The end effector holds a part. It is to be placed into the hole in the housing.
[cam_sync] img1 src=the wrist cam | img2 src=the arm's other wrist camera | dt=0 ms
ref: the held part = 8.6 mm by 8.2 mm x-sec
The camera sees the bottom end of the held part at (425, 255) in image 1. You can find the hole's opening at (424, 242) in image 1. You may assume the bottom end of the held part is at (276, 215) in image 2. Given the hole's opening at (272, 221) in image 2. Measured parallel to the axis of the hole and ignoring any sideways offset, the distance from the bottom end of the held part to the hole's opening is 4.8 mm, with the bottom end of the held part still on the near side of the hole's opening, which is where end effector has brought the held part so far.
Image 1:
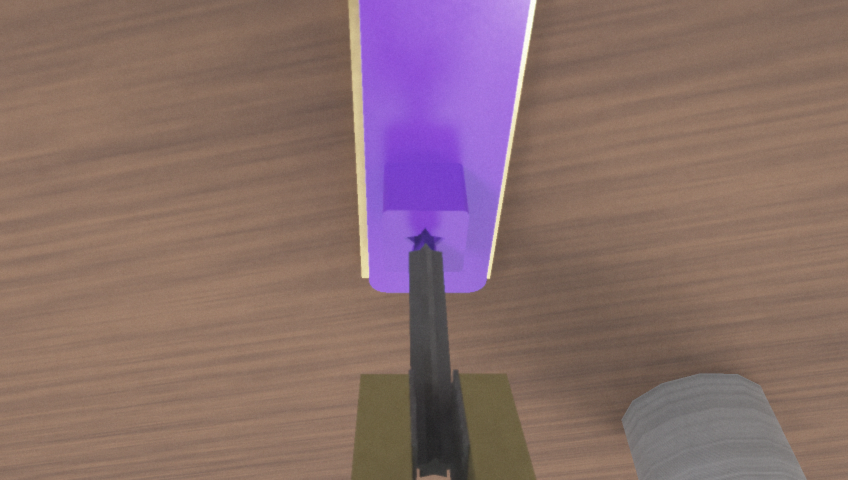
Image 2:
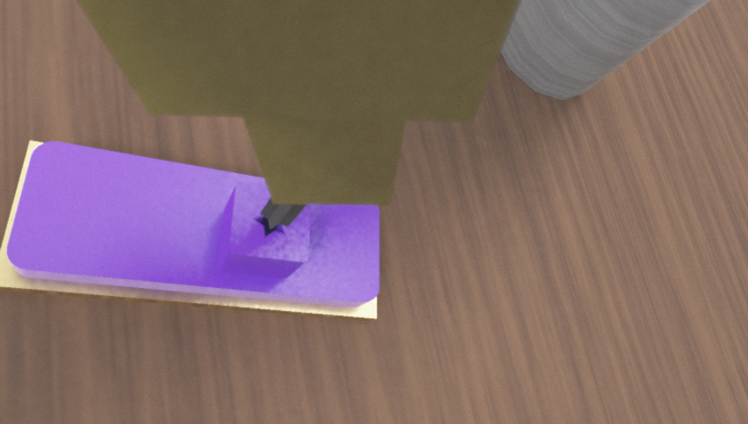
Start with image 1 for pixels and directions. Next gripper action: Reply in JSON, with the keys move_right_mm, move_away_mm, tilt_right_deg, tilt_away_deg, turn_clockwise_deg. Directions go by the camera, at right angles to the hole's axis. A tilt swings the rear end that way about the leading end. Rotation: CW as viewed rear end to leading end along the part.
{"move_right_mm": 0.0, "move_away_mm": 0.2, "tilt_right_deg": 0, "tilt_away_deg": 0, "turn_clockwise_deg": 0}
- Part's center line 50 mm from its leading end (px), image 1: (433, 437)
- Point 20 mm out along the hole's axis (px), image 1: (427, 301)
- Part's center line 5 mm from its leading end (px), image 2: (280, 209)
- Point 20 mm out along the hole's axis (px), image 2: (291, 195)
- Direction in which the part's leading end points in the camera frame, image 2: [-0.40, 0.34, 0.85]
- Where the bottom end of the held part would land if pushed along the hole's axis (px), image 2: (271, 221)
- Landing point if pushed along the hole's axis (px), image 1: (424, 242)
